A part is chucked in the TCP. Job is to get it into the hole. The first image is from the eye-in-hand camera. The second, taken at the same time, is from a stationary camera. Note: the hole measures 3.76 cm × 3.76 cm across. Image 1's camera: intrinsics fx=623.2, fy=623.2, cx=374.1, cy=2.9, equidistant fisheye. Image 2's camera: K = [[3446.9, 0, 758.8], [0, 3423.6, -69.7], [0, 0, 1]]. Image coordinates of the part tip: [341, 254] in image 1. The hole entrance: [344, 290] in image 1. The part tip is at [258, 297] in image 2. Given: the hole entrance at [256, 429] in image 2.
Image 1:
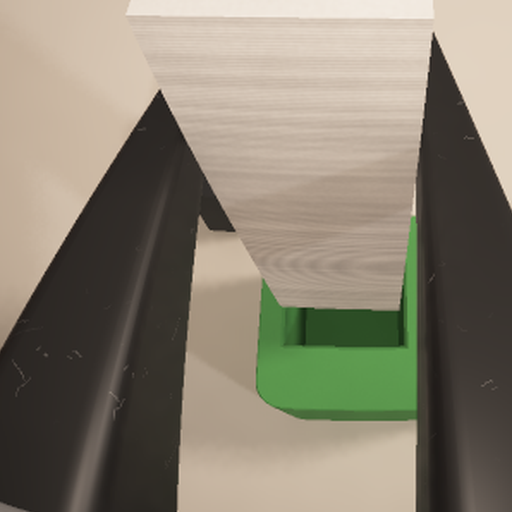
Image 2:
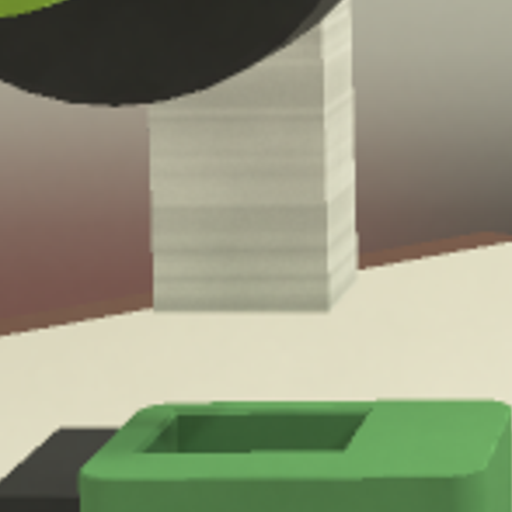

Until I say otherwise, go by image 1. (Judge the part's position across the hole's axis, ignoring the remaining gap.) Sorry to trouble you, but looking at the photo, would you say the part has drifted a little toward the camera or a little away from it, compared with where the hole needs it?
away
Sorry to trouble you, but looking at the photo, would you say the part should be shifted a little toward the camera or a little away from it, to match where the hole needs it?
toward
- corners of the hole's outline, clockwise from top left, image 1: [289, 235], [402, 236], [404, 346], [283, 344]
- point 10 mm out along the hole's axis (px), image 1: [343, 282]
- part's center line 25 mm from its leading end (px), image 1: [336, 223]
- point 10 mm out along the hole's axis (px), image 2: [254, 378]
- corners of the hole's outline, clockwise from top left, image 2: [177, 410], [367, 408], [340, 450], [138, 452]
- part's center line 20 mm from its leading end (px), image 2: [255, 194]
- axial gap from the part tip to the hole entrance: 24.9 mm
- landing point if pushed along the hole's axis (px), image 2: [261, 424]
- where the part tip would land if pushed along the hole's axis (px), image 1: [345, 277]
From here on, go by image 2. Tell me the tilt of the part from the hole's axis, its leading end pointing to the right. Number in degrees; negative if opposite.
0
